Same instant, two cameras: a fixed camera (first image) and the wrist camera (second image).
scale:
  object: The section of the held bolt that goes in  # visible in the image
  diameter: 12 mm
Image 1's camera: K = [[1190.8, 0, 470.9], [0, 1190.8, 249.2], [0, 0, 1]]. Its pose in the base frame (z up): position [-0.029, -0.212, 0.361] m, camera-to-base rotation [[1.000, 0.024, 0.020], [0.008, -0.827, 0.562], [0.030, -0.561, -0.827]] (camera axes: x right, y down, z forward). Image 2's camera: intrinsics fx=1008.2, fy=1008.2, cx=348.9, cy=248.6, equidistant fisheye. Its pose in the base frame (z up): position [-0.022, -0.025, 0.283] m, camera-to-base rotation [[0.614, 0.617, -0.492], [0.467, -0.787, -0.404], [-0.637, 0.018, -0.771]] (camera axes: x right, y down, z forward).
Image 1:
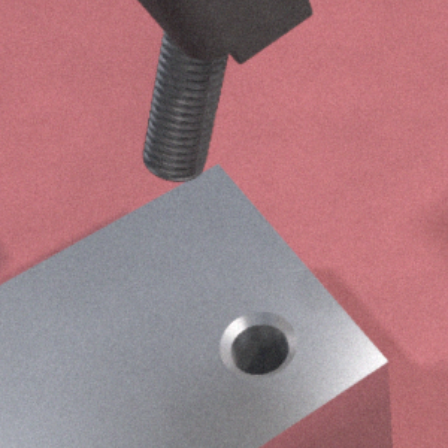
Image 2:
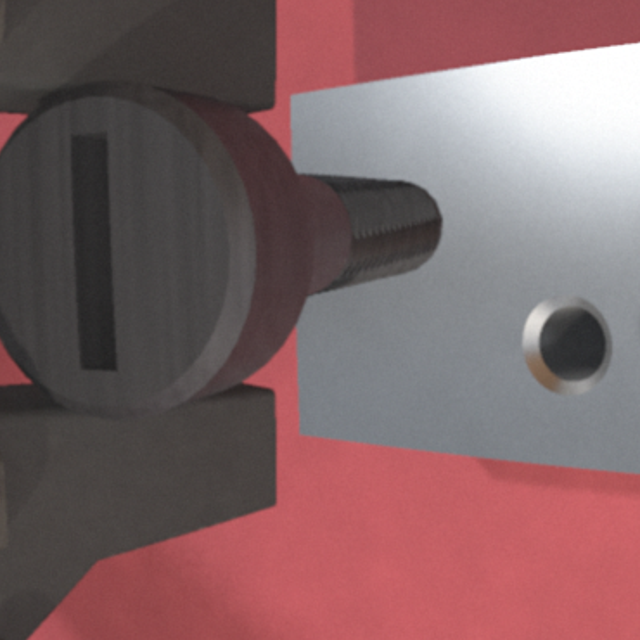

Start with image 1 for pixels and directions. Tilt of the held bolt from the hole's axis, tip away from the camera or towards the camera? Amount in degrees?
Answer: 5° towards
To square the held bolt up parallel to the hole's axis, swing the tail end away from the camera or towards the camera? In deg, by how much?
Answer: 5° towards
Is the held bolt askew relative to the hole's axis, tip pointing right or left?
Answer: Left
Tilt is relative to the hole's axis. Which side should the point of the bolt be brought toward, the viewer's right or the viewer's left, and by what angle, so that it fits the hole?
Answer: The viewer's right, 19°
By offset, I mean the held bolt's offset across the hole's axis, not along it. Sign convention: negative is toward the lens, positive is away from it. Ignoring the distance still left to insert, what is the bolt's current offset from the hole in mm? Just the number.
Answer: 17.9
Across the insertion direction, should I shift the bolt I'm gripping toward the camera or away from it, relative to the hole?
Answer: I should shift it toward the camera.
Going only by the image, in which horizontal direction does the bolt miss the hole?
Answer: Leftward
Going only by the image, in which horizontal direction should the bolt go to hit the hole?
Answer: Rightward
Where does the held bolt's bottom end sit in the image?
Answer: [173, 162]
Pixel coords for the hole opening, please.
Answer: [258, 344]
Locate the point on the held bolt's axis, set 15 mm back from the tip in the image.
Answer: [185, 102]
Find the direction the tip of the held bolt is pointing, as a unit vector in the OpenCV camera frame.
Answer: [-0.31, 0.67, 0.67]
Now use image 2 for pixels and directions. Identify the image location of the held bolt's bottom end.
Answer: [398, 226]
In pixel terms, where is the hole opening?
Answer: [566, 345]
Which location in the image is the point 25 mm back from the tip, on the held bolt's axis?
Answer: [325, 232]
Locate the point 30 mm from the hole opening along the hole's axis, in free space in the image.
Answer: [466, 366]
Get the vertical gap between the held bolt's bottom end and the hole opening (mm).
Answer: 44.0
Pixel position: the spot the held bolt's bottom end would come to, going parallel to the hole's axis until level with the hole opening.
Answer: [561, 226]
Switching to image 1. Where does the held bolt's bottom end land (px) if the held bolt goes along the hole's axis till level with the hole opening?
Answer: [208, 285]
